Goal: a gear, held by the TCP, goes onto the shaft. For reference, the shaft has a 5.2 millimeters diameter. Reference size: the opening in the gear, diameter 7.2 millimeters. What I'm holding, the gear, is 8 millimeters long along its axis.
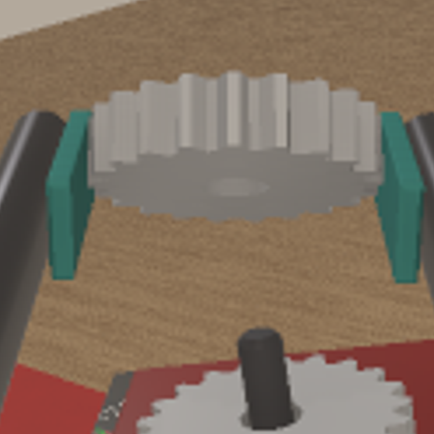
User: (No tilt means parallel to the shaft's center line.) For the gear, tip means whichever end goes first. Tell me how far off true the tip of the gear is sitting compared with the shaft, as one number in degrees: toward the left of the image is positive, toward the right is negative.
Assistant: 8.5°
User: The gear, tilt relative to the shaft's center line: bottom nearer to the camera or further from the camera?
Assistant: Nearer
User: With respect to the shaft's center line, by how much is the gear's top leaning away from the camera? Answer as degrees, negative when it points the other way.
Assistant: 31.6
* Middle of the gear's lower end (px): [234, 187]
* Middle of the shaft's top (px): [258, 333]
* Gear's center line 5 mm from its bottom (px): [234, 143]
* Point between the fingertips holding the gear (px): [234, 155]
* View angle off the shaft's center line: 67.2°
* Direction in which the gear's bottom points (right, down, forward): [-0.01, 0.96, -0.28]
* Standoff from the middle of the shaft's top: 18 mm
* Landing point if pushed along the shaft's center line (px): [258, 335]
